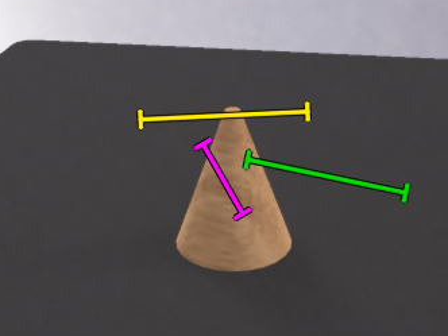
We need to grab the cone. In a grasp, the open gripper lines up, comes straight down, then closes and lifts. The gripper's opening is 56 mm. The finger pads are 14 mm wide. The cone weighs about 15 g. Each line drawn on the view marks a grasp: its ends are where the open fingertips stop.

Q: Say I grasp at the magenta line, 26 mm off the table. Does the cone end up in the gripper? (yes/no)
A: yes
